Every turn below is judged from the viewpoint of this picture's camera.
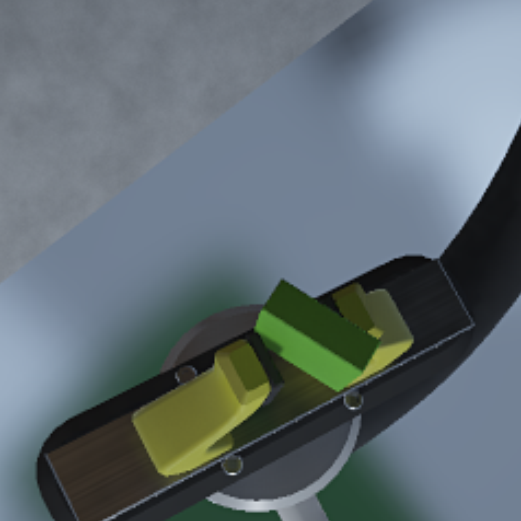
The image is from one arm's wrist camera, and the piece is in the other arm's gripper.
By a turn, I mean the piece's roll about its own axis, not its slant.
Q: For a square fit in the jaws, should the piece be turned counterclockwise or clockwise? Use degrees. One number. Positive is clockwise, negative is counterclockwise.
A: 30

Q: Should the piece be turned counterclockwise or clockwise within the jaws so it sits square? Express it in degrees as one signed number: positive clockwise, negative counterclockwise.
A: 30

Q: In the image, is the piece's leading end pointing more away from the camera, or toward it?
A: Toward
